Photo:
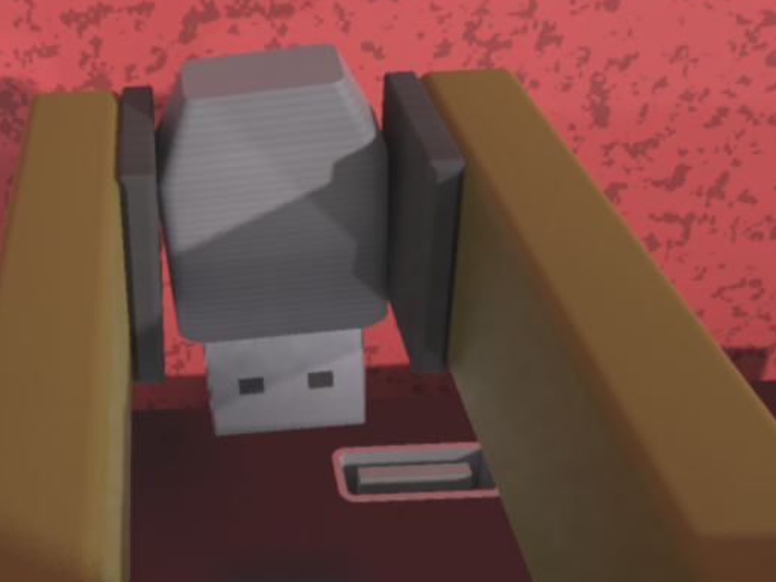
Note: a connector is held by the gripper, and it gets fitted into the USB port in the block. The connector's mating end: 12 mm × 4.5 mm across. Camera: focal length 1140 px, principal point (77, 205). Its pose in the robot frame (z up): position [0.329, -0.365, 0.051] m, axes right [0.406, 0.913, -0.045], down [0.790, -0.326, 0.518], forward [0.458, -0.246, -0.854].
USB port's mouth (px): (416, 471)
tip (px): (286, 410)
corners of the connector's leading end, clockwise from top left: (211, 396), (356, 383), (365, 425), (214, 437)
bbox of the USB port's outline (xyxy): [339, 447, 499, 496]
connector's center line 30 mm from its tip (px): (262, 104)
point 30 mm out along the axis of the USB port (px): (437, 174)
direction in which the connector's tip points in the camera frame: [0.16, 0.78, 0.61]
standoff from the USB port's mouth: 10.4 mm
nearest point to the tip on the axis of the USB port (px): (423, 379)
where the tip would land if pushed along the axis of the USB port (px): (287, 501)
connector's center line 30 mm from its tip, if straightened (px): (282, 75)
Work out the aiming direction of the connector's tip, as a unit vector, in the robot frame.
[0.96, -0.26, -0.12]
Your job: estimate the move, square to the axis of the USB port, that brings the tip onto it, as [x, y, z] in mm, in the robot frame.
[3.6, 11.0, -2.9]
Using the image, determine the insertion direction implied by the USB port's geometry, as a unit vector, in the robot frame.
[0.95, -0.31, 0.00]
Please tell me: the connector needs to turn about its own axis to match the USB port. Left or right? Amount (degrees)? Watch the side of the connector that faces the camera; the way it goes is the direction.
0°
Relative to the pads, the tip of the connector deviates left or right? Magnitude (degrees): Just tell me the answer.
right, 4°
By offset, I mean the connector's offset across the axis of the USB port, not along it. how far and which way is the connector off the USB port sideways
10.9 mm left
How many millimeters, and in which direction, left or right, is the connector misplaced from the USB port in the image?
10.9 mm, left
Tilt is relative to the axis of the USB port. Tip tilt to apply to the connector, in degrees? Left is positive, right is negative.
+2°
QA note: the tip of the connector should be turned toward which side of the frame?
Left
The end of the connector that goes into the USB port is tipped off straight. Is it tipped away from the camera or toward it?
away
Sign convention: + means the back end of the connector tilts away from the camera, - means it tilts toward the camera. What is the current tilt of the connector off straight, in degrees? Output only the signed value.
-7
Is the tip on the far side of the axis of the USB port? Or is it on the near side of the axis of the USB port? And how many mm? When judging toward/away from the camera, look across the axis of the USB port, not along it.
near side, 4.9 mm
